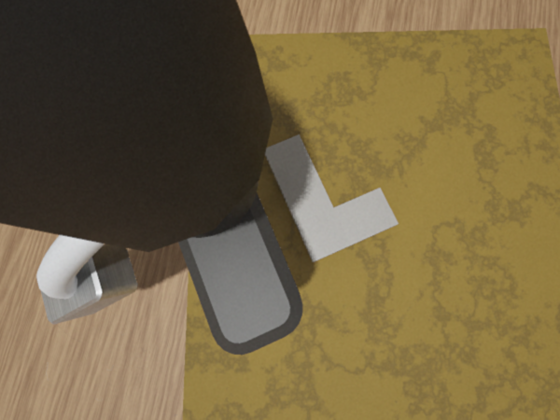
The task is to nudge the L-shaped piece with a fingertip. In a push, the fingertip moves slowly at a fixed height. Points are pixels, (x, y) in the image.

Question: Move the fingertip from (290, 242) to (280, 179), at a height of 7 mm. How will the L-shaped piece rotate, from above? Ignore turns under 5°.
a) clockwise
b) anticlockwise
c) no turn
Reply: a
